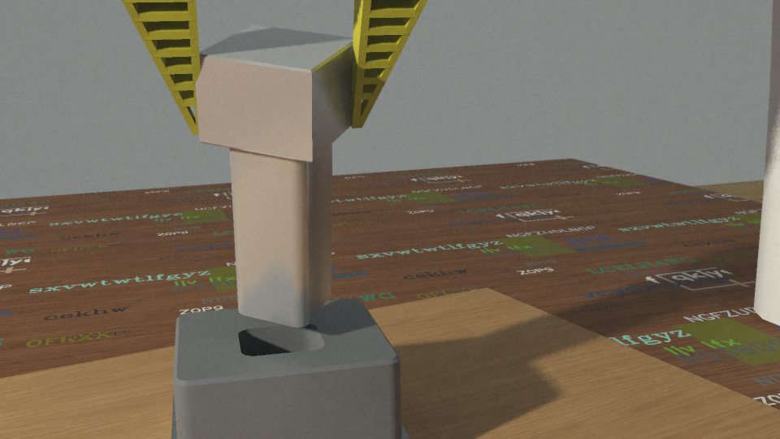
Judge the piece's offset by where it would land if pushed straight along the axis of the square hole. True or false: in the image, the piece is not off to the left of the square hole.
True
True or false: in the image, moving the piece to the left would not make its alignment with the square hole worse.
True
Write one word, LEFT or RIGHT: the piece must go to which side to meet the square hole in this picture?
LEFT
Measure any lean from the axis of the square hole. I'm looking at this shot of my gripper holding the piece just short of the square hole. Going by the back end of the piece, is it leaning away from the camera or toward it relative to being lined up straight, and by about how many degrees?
Toward the camera, 16°
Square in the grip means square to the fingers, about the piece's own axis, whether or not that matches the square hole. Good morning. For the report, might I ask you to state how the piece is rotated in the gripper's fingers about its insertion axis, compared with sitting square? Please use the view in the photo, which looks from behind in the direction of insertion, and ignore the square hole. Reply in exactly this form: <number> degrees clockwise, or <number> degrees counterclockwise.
32 degrees clockwise
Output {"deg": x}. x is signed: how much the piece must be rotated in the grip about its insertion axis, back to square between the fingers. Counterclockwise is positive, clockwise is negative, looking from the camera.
{"deg": 32}
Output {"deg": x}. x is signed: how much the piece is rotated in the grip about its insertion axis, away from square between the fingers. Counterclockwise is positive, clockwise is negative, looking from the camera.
{"deg": -32}
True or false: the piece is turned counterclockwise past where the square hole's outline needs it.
False
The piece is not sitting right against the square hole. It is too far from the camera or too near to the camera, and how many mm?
Too far from the camera, by 9.8 mm.
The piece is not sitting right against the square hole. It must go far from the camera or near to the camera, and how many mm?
Near to the camera, by 9.8 mm.
